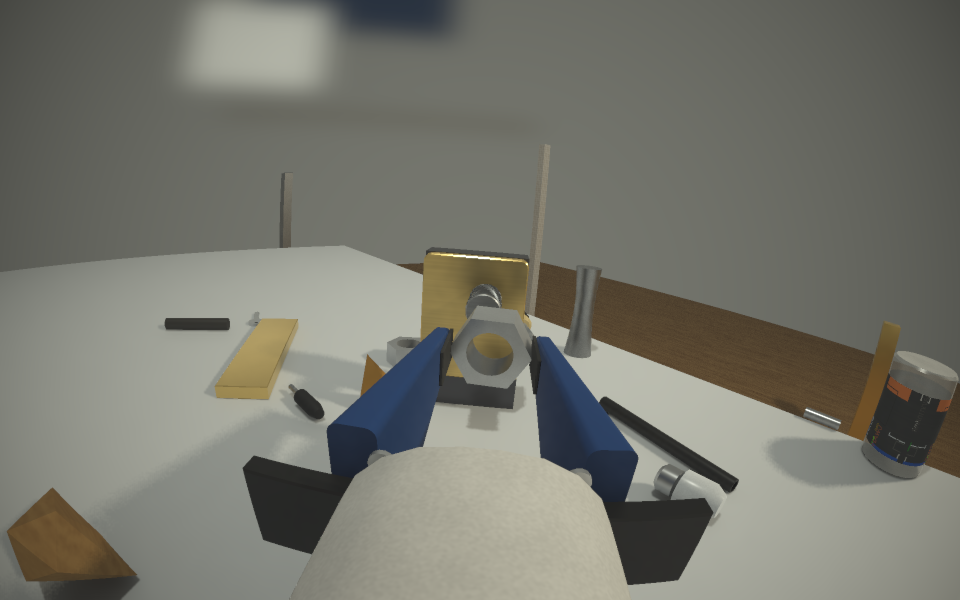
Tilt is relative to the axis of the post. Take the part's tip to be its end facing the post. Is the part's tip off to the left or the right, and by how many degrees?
The right, 5°

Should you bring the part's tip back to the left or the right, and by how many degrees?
The left, 5°

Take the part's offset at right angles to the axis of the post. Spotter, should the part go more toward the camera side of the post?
Yes

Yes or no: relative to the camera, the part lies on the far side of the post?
Yes

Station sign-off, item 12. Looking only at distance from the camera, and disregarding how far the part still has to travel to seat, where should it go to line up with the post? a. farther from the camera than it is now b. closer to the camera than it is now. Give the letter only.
b

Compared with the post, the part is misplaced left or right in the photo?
Right

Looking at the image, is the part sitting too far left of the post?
No

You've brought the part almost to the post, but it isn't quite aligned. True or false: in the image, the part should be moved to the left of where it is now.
True

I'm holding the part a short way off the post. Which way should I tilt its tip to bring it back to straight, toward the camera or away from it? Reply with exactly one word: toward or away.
away

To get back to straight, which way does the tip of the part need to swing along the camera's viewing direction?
Away from the camera
